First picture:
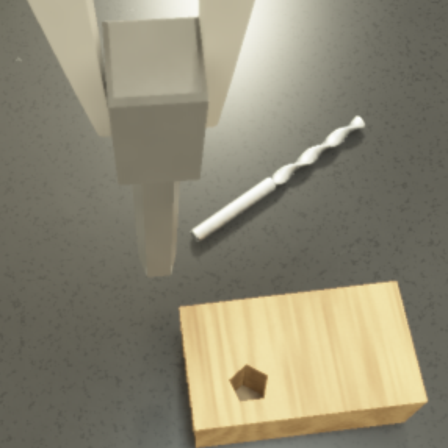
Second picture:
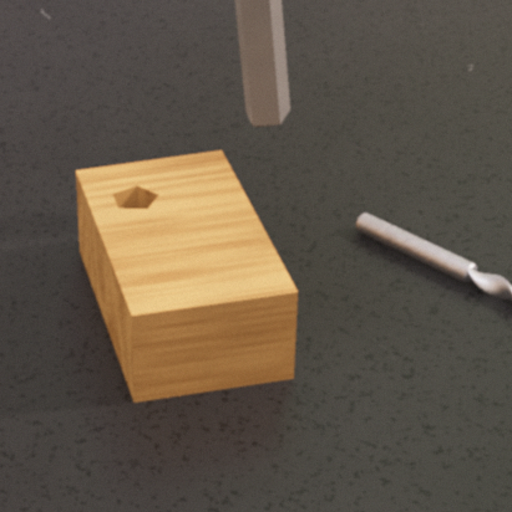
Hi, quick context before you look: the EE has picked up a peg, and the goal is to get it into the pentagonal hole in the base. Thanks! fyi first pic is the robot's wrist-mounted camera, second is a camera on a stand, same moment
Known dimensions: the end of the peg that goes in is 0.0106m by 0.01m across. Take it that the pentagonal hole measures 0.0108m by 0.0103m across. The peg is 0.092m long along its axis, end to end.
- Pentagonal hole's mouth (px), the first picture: [249, 383]
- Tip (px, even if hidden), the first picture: [157, 262]
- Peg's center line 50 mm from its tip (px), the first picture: [156, 181]
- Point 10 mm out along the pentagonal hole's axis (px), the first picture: [251, 372]
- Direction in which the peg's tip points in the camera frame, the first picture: [-0.03, 0.26, 0.96]
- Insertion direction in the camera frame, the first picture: [0.02, 0.37, 0.93]
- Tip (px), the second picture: [267, 117]
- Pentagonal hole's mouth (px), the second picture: [134, 198]
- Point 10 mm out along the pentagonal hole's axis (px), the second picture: [134, 160]
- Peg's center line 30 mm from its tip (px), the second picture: [257, 7]
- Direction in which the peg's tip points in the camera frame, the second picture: [0.18, 0.75, 0.64]
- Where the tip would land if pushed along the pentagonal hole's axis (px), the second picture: [267, 134]
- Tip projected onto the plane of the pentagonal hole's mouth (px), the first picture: [158, 269]
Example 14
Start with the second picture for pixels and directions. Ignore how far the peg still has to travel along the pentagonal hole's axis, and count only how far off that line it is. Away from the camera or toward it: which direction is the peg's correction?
Toward the camera.
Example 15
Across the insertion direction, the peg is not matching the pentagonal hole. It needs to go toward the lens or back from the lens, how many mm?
Toward the lens, 29.3 mm.
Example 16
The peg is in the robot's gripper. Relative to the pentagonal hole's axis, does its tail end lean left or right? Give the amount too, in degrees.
Left, 6.1 degrees
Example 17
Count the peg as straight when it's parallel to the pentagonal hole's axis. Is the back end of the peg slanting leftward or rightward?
It slants leftward.
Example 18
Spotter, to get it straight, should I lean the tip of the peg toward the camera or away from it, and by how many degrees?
Toward the camera, 4.0°
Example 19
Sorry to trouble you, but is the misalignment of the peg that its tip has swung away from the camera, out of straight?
Yes
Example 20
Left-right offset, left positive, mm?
-31.0 mm
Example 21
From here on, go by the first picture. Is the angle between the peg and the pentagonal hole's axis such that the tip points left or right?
Left
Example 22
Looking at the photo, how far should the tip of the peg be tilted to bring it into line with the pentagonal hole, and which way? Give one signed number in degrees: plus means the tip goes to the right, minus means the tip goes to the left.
3.2°
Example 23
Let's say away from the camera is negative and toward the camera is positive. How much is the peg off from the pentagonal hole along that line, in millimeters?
-34.4 mm
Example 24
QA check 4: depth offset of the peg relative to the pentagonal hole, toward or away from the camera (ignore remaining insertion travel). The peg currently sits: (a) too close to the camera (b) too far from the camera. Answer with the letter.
b
